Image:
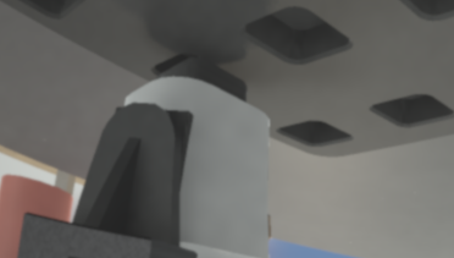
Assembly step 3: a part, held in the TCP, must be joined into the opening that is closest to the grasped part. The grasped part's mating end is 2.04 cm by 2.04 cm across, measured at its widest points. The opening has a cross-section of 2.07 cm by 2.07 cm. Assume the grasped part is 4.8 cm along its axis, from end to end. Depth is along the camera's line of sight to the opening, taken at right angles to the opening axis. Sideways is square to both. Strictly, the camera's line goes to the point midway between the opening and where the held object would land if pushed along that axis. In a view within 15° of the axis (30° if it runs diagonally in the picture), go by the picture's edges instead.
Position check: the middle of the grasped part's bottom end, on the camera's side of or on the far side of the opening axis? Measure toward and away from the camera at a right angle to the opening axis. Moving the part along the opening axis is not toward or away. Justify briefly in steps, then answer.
Tip at (201, 81), opening at (195, 76)
Gap along the axis ≈ 5.3 mm
Pushed straight in, it lands at (204, 63)
Its miss has a component of 14.6 px towards the camera
Scale that way ≈ 1.46 px/mm
Offset = 14.6 / 1.46 = 10.0 mm
Answer: Camera's side

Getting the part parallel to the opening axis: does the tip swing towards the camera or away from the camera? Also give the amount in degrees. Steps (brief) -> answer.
If it were straight, the part would be seen about 67° from end-on
It's seen about 62° from end-on
Its tail end leans 67 - 62 = 5° towards the camera, so its tip points away from the camera
Answer: Towards, 5 deg

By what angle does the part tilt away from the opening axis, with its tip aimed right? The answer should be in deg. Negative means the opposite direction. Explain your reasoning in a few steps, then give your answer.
Tip at (201, 81)
30 mm back along its center line: (191, 187)
If it were straight, that would be at (183, 189)
The difference has a component of 6.7 px right
At about 3.9 px/mm, that's 6.7 / 3.9 = 1.7 mm
Its tail end leans asin(1.7 / 30) = 3° that way, so its tip points left
Answer: -3

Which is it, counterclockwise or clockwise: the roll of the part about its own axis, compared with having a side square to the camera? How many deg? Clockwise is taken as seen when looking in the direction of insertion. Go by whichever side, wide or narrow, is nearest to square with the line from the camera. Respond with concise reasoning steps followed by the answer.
Across its tip, its midline runs from (173, 66) to (226, 94)
Square to the camera, that would run from (167, 75) to (235, 86)
So it's rolled about 35° clockwise
Answer: Clockwise, 35 deg

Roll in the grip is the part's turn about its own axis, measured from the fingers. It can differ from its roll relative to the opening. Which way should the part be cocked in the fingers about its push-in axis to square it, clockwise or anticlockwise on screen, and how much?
clockwise, 25°
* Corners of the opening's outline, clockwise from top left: (149, 70), (188, 52), (243, 82), (202, 96)
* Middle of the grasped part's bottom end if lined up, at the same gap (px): (192, 93)
